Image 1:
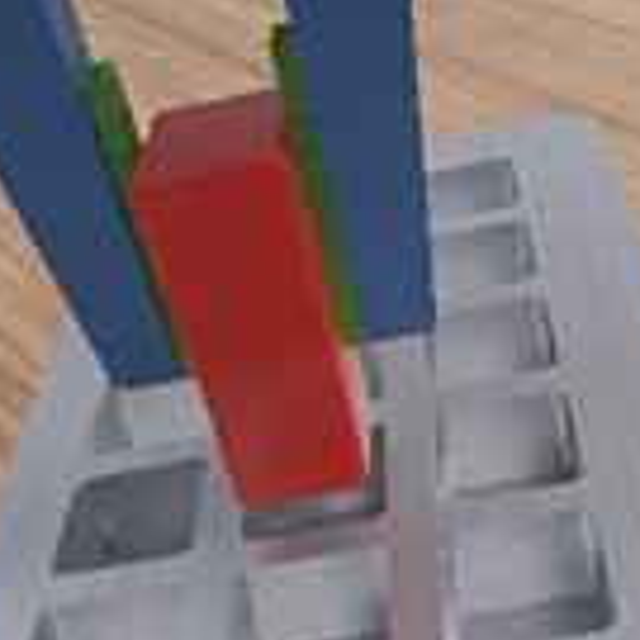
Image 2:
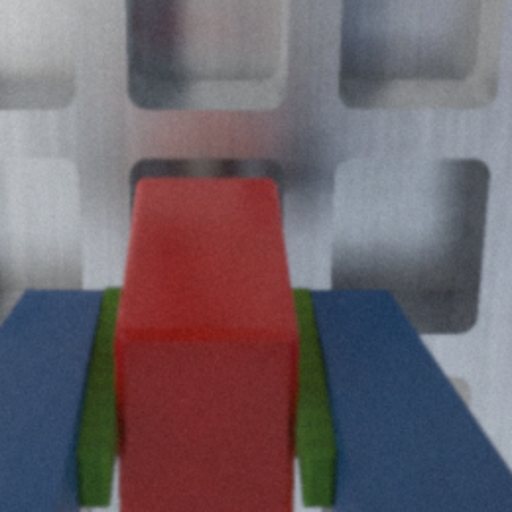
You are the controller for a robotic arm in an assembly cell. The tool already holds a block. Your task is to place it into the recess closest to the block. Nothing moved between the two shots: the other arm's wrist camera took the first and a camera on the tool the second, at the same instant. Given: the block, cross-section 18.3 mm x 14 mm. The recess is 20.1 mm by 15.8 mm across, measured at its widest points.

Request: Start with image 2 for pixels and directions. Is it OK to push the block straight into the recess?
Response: Yes. It's lined up and straight, so slide it straight in.
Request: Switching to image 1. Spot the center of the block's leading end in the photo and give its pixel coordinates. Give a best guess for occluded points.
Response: [308, 457]
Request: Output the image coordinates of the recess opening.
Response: [315, 480]
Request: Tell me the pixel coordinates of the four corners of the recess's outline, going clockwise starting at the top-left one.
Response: [250, 447], [384, 421], [386, 516], [239, 543]
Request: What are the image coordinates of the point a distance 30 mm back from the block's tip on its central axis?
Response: [224, 169]
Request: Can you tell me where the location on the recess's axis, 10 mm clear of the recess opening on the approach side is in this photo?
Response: [290, 396]
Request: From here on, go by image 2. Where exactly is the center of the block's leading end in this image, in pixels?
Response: [206, 259]
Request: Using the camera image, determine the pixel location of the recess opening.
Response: [206, 248]
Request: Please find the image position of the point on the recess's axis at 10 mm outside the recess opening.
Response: [207, 290]
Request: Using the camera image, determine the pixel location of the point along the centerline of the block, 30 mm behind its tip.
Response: [206, 413]
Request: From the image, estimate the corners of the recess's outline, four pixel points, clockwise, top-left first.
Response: [128, 158], [284, 158], [280, 334], [132, 334]
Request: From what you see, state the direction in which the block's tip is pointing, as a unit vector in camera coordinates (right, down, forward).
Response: [0.00, -0.36, 0.93]
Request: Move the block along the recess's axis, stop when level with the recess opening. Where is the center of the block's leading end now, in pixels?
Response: [206, 248]
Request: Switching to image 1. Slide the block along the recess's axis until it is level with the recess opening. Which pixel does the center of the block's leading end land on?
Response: [315, 480]
